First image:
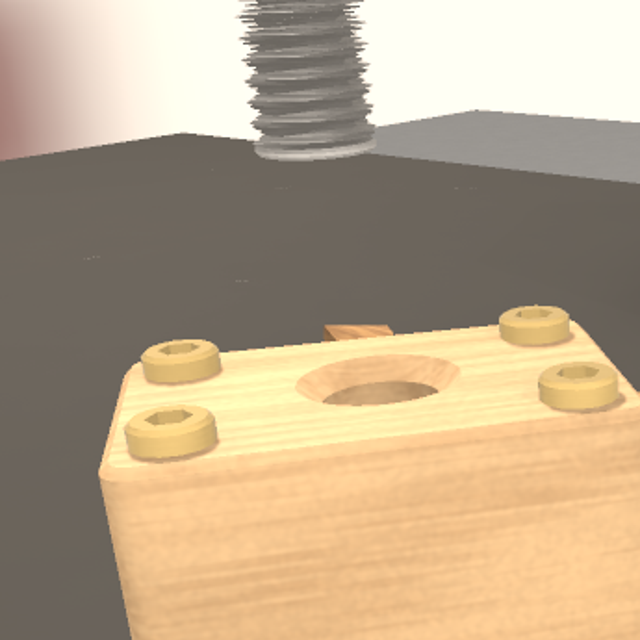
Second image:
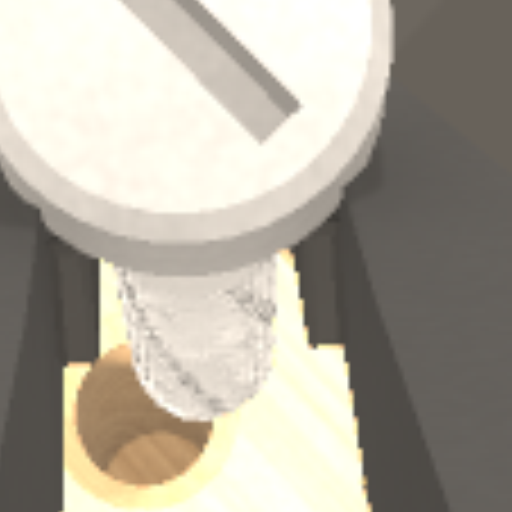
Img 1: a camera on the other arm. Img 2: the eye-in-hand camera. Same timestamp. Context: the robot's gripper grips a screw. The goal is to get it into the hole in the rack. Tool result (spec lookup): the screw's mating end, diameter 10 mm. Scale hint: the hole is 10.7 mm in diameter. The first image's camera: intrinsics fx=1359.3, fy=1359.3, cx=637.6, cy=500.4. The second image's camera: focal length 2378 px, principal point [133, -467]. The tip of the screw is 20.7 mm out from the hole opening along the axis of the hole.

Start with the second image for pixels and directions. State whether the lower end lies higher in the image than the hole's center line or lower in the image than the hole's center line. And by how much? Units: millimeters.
0.2 mm higher

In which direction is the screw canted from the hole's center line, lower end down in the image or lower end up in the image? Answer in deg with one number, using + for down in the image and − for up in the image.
0.2
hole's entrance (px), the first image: [379, 378]
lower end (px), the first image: [316, 151]
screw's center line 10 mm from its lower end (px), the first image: [301, 19]
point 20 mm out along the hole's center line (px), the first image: [354, 151]
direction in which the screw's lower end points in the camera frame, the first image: [0.03, 0.92, 0.40]
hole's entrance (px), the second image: [143, 407]
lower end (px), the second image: [202, 346]
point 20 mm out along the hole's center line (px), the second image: [132, 351]
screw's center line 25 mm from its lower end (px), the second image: [195, 255]
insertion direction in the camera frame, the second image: [0.04, 0.51, 0.86]
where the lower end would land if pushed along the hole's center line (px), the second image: [206, 404]
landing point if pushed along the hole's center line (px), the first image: [346, 395]
